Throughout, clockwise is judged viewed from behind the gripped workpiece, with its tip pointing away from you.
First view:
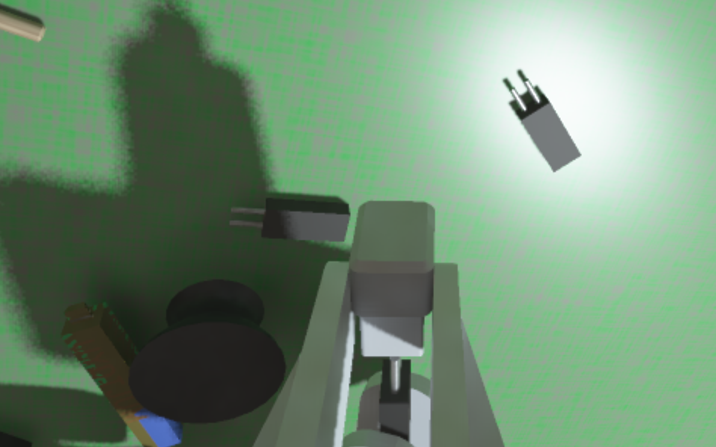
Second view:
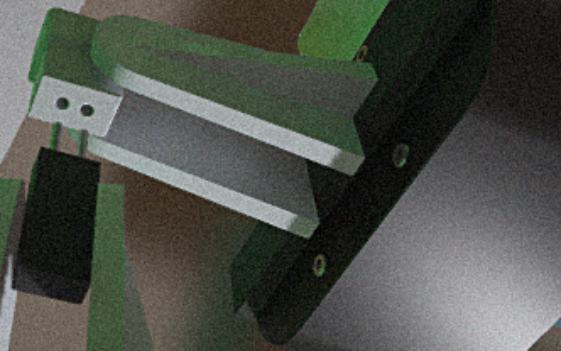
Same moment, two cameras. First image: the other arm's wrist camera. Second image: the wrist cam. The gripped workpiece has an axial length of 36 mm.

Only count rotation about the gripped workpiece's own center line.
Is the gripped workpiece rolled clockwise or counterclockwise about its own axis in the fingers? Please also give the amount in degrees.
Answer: Clockwise, 15°
